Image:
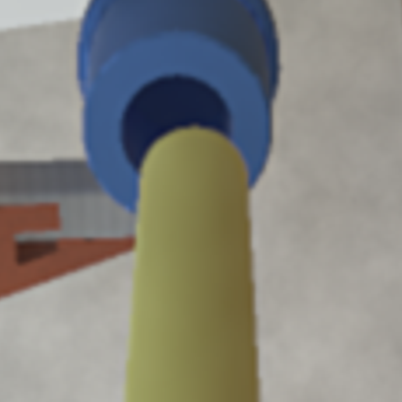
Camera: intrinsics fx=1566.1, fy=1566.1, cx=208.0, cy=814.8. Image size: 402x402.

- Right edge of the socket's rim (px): [234, 134]
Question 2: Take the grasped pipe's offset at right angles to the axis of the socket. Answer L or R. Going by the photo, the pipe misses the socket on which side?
R
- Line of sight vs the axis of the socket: 22°
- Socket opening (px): [177, 133]
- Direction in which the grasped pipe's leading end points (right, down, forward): [0.00, -0.68, 0.73]
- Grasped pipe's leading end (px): [194, 184]
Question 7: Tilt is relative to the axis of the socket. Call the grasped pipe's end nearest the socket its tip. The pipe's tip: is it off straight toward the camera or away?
Away, by 2°.
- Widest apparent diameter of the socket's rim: 116 px
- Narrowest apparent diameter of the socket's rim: 113 px
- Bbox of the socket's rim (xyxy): [120, 74, 234, 189]
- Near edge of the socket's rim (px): [177, 74]
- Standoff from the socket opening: 11.9 mm
